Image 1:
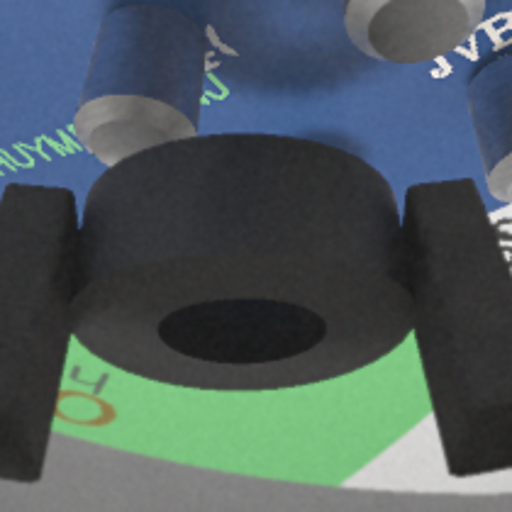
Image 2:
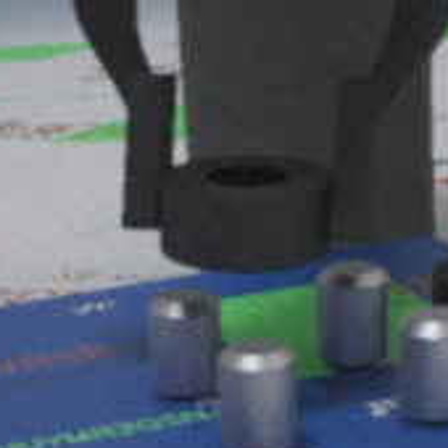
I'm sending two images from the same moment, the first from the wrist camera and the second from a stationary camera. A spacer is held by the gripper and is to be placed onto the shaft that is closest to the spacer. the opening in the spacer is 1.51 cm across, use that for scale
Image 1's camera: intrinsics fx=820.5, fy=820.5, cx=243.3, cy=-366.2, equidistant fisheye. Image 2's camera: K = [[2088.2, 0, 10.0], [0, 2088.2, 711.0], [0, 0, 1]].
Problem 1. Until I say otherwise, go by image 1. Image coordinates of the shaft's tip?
[132, 147]

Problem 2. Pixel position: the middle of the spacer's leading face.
[240, 223]

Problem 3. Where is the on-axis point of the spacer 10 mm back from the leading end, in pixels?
[241, 304]

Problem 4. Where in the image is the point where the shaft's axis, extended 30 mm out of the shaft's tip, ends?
[89, 389]

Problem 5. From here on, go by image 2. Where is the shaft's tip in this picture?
[184, 295]

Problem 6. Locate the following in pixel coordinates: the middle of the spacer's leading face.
[245, 249]

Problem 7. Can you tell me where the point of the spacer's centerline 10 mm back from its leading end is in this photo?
[246, 194]

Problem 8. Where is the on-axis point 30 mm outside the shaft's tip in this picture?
[177, 133]

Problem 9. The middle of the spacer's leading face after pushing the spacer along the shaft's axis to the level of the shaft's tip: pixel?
[246, 297]

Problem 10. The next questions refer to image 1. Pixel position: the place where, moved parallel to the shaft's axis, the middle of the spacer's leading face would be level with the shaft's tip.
[243, 157]

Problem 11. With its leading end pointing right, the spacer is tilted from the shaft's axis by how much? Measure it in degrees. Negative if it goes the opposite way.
-3

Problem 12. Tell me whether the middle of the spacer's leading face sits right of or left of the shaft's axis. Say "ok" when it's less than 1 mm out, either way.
Right

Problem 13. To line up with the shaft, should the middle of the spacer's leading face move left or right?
Left
